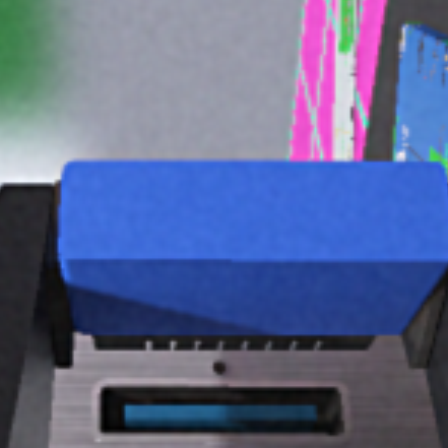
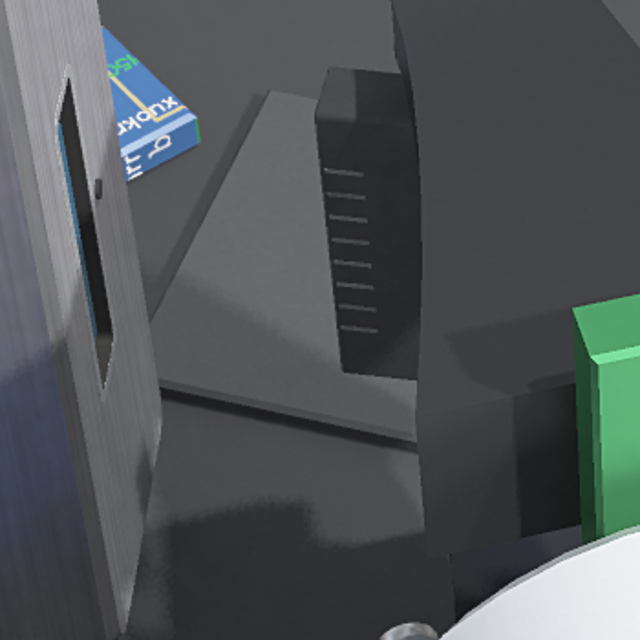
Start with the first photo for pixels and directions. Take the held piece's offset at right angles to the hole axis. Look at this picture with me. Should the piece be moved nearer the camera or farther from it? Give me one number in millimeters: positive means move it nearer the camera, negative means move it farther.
+2.6 mm
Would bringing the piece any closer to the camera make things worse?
No
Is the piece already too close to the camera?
No
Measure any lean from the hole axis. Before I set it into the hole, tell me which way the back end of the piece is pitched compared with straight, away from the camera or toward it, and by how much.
Toward the camera by 6°
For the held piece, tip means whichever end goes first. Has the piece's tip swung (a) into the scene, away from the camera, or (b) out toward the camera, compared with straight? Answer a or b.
a
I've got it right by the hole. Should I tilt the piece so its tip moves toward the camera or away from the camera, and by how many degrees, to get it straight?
Tip toward the camera, 6°
